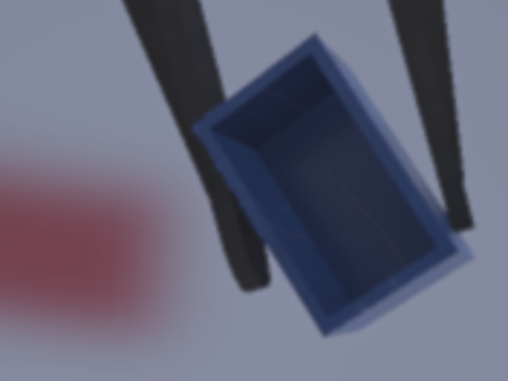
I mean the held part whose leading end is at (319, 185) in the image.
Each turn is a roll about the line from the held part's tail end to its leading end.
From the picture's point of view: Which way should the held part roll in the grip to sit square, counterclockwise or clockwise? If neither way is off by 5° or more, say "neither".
Clockwise
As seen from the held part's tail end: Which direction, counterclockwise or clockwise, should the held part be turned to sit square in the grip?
Counterclockwise
